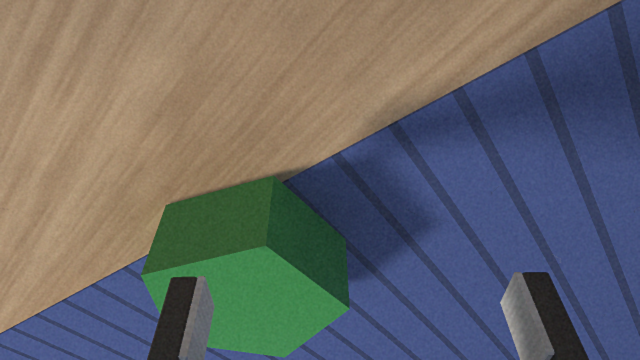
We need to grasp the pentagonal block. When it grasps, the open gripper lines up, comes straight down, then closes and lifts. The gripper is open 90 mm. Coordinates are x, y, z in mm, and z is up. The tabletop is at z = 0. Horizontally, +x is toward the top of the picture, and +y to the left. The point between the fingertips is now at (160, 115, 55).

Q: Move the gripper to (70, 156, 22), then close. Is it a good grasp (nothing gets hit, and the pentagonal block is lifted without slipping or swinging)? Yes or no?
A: No
